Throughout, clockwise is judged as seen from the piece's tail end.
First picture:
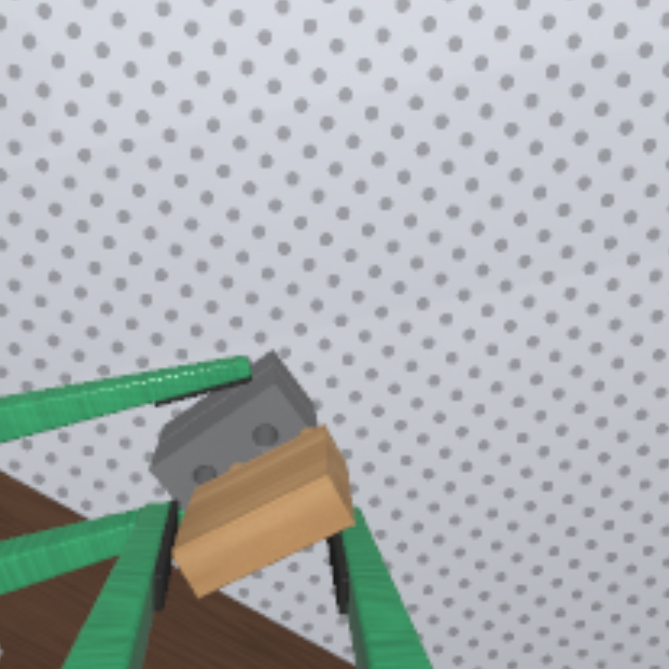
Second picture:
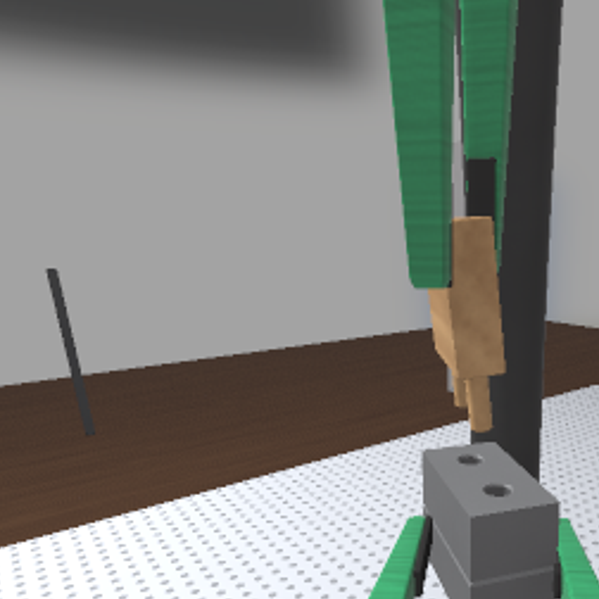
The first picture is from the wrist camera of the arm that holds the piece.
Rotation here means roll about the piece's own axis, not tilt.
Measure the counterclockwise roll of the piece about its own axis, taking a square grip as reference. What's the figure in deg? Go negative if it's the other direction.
30
